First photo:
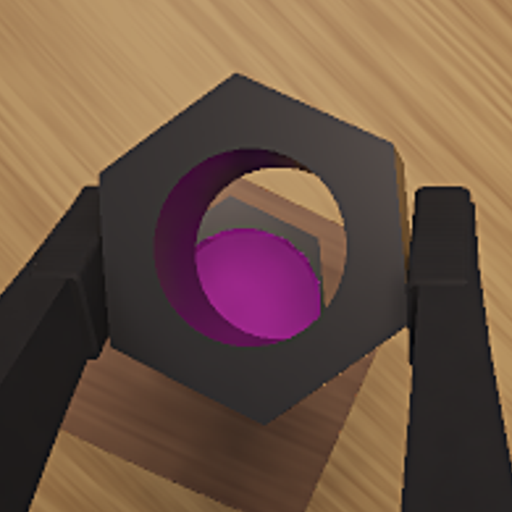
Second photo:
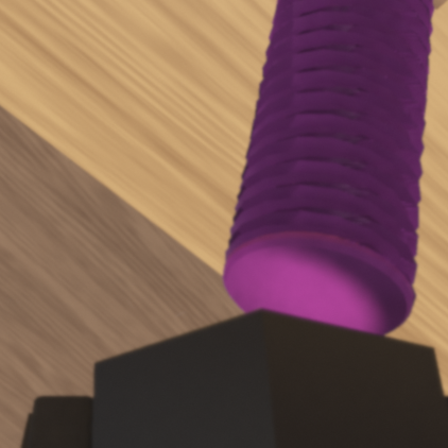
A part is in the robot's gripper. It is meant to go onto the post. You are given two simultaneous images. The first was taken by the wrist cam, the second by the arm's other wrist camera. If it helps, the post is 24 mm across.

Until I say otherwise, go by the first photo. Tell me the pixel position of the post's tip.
(246, 304)

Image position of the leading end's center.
(278, 253)

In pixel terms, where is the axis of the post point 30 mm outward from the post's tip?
(252, 311)

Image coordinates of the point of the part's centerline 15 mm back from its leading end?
(256, 248)

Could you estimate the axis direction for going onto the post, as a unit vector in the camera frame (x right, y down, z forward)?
[-0.25, 0.09, 0.96]

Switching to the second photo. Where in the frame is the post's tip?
(314, 297)

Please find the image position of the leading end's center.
(262, 394)

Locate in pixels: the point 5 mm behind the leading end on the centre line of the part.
(265, 435)

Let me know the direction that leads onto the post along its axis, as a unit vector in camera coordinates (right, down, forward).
[0.24, -0.71, 0.66]

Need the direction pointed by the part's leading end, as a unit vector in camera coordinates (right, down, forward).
[0.00, -0.74, 0.67]

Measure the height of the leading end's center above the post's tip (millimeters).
10.1

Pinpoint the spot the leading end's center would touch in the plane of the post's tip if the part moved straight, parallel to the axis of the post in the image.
(274, 320)

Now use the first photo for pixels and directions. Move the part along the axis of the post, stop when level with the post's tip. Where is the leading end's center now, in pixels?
(274, 254)

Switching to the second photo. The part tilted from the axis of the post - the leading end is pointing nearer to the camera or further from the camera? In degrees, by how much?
1° nearer

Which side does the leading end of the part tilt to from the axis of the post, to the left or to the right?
Left

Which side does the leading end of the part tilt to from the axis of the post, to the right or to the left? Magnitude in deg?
14° left

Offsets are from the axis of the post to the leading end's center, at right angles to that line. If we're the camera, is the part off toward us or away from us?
away from us

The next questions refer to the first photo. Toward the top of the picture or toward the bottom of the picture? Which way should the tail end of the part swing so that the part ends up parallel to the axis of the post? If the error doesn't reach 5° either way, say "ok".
ok

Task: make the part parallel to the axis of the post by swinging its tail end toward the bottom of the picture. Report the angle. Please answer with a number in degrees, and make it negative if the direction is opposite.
1

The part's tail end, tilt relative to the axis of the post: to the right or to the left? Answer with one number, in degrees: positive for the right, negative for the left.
-14
